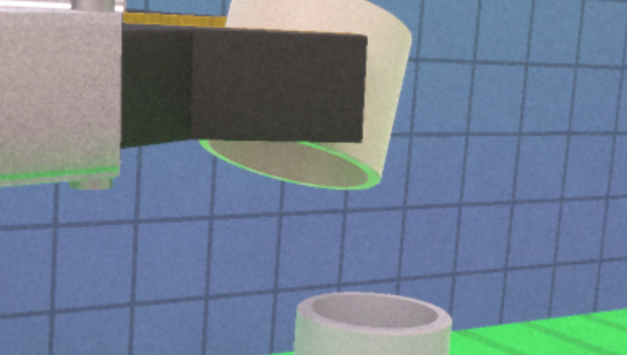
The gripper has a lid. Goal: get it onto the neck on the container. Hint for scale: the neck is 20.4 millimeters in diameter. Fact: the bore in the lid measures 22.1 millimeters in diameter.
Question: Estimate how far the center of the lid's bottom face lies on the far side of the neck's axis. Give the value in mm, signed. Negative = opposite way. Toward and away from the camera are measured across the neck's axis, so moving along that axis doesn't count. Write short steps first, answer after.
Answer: Lower end at (288, 161), neck at (374, 310)
Gap along the axis ≈ 17.6 mm
Pushed straight on, it lands at (279, 288)
Its miss has a component of 15.5 px away from the camera
Scale that way ≈ 1.82 px/mm
Offset = 15.5 / 1.82 = 8.5 mm
So: 8.5
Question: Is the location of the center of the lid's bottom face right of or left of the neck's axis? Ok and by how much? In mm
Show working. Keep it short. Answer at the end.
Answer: Lower end at (288, 161), neck at (374, 310)
Gap along the axis ≈ 17.6 mm
Pushed straight on, it lands at (279, 288)
Its miss has a component of 96.2 px left
Scale that way ≈ 7.46 px/mm
Offset = 96.2 / 7.46 = 12.9 mm
So: Left, 12.9 mm
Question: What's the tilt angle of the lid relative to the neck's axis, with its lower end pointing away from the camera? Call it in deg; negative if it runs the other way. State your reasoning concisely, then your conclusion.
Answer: If it were straight, the lid would be seen about 82° from end-on
It's seen about 103° from end-on
Its top leans 103 - 82 = 21° away from the camera, so its lower end points towards the camera
So: -21
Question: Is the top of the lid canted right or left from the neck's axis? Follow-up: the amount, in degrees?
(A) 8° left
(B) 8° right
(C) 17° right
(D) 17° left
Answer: B
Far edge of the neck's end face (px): (373, 292)
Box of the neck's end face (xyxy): [300, 292, 448, 331]
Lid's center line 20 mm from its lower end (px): (321, 23)
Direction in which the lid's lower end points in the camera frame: [-0.21, 0.96, -0.20]
